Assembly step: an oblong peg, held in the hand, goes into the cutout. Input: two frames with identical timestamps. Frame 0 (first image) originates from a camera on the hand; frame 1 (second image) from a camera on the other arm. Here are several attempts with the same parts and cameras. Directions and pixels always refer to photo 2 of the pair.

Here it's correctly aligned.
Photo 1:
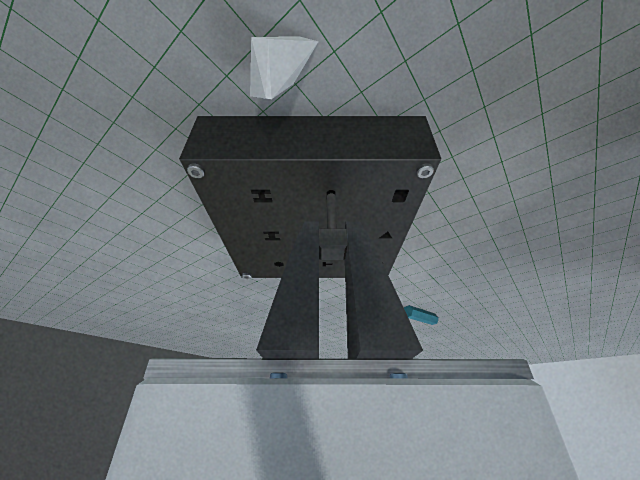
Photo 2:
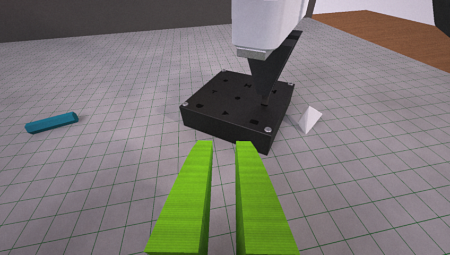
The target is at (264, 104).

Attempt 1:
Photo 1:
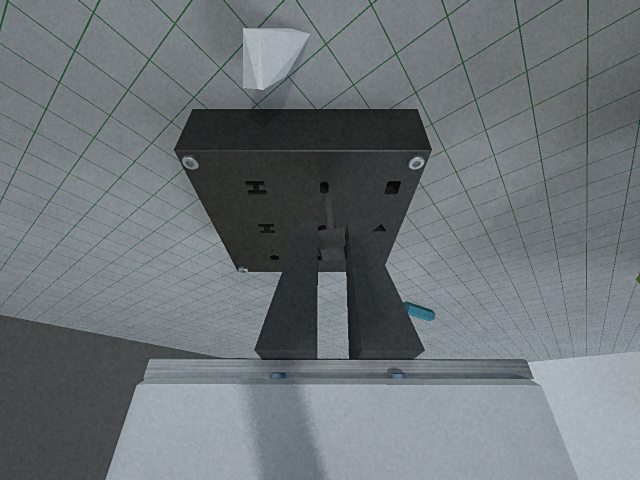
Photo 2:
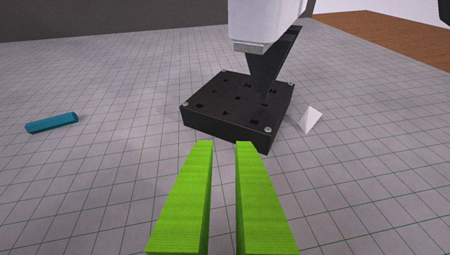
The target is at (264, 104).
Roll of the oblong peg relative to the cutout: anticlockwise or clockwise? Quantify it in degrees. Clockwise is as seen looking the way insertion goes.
Anticlockwise, 8 degrees
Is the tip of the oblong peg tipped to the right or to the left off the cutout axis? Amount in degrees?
Right, 1 degree
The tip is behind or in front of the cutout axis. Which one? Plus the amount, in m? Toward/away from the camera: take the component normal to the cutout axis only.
In front, 0.002 m
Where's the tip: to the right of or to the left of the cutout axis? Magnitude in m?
Left, 0.001 m
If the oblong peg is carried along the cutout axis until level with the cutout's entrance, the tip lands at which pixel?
(263, 105)

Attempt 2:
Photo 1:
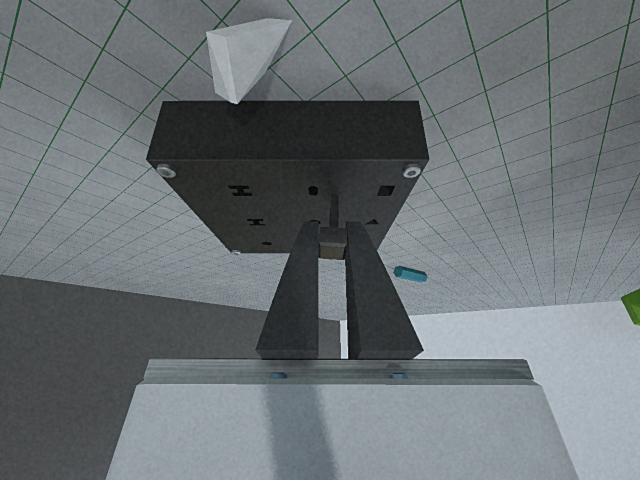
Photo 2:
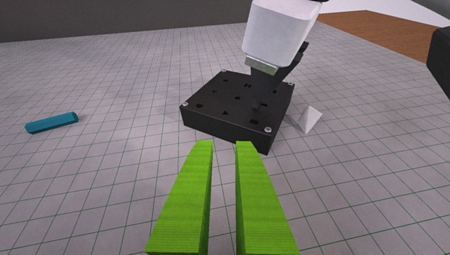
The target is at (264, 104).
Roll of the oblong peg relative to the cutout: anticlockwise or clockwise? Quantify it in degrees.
0 degrees
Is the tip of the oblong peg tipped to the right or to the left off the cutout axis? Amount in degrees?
Left, 17 degrees
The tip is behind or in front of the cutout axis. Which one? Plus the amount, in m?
In front, 0.008 m
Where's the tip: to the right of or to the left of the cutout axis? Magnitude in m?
Left, 0.010 m
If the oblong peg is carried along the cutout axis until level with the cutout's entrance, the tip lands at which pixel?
(255, 108)

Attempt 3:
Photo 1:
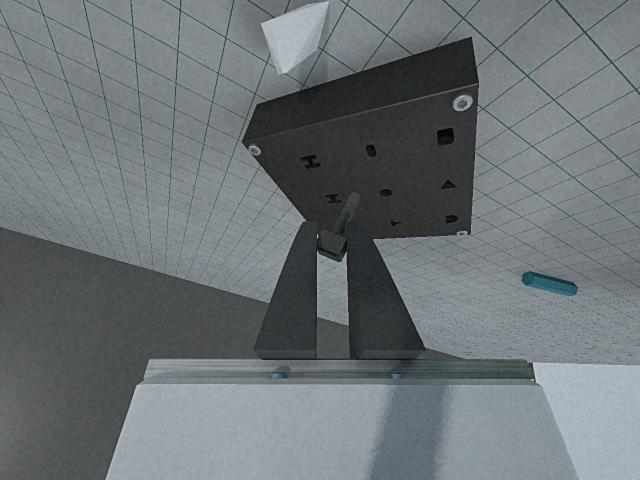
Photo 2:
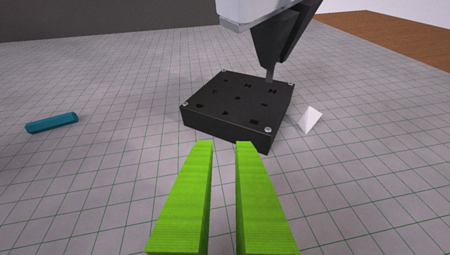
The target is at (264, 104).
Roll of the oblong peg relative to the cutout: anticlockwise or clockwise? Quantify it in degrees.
Clockwise, 17 degrees
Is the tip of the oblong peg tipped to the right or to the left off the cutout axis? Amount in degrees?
0 degrees
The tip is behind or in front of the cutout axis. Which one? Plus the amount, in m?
Behind, 0.005 m
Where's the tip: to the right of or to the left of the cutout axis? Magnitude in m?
Right, 0.001 m
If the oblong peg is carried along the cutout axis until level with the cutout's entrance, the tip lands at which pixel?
(265, 102)
